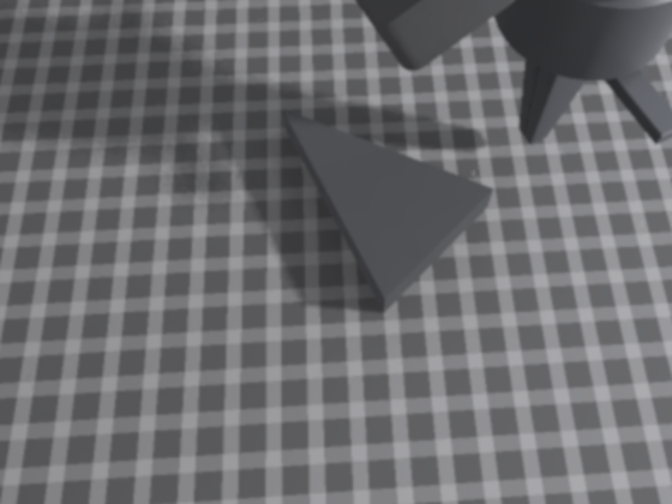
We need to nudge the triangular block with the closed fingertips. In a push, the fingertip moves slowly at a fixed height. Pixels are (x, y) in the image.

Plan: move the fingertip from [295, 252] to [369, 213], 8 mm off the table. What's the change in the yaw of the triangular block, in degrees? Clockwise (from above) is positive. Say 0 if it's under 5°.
0
